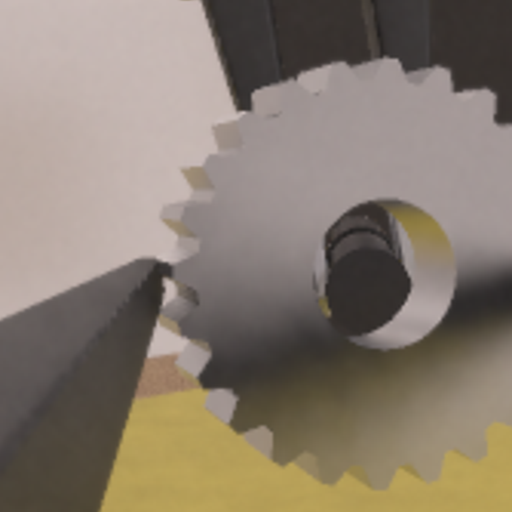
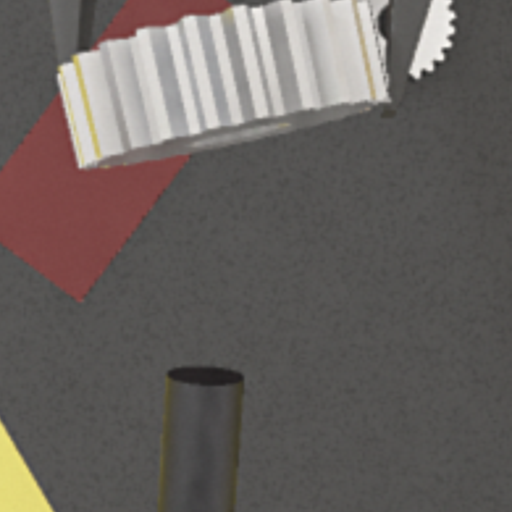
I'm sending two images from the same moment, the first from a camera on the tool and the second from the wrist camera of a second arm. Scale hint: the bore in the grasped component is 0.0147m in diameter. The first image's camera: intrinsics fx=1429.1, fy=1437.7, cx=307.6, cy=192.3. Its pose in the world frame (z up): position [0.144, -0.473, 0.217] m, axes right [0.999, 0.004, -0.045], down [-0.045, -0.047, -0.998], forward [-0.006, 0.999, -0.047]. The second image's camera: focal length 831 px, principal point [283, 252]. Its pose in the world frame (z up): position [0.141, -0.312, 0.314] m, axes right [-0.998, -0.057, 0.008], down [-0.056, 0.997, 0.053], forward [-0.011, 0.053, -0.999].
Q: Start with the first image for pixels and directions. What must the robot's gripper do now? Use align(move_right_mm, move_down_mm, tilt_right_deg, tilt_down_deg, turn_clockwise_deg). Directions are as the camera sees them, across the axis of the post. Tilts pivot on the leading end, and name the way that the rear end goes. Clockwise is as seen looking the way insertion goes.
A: align(2.6, 5.0, -17, 0, 0)
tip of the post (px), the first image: [368, 291]
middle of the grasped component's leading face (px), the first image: [349, 267]
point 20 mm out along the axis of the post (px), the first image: [371, 304]
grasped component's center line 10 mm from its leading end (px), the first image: [379, 272]
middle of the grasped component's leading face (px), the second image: [237, 135]
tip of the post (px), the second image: [205, 375]
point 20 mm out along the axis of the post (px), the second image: [215, 237]
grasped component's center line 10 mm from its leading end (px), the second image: [220, 61]
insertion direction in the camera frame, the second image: [-0.08, 0.99, 0.10]
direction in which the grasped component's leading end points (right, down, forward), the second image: [0.21, 0.97, 0.08]
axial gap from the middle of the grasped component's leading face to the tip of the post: 34.4 mm
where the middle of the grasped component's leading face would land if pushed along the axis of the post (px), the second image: [219, 385]
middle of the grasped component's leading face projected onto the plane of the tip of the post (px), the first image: [348, 252]
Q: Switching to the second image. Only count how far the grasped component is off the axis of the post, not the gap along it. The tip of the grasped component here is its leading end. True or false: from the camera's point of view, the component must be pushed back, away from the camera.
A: True
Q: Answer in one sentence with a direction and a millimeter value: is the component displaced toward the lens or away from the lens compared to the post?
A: It is displaced 5.3 mm toward the lens.
